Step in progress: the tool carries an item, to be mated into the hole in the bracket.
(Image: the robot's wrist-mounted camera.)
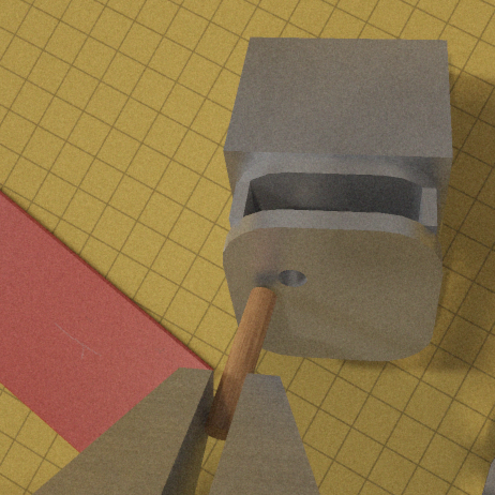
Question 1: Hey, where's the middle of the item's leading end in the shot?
(264, 295)
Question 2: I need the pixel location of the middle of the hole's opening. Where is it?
(292, 278)
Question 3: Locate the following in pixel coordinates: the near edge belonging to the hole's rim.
(293, 270)
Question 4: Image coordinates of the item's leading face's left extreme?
(250, 291)
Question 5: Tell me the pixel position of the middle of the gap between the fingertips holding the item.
(230, 391)
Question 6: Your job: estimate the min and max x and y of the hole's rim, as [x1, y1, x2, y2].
[277, 269, 306, 286]
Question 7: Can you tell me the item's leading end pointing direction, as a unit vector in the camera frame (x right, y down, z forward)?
[0.23, -0.77, 0.60]
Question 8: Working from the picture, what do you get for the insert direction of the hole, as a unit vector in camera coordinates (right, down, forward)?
[0.09, -0.78, 0.62]
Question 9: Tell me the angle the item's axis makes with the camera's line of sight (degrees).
58 degrees
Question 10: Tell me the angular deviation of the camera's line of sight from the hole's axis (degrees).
55 degrees
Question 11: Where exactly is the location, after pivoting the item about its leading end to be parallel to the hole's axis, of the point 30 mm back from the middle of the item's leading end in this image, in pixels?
(244, 421)
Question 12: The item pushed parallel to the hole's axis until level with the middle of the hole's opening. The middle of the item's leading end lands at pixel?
(265, 286)
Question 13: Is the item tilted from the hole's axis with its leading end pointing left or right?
Right
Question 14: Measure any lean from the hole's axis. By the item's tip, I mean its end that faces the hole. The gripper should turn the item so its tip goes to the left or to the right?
So the tip goes to the left.
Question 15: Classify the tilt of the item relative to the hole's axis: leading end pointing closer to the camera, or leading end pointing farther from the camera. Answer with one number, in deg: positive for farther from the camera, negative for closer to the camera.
-1
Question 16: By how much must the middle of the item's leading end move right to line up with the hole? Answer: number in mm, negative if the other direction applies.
+6
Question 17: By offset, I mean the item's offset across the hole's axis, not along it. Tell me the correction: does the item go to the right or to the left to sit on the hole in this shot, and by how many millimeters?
To the right, 6 millimeters
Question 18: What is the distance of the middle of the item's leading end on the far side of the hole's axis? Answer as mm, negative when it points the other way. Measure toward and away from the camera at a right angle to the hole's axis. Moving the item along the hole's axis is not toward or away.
+5
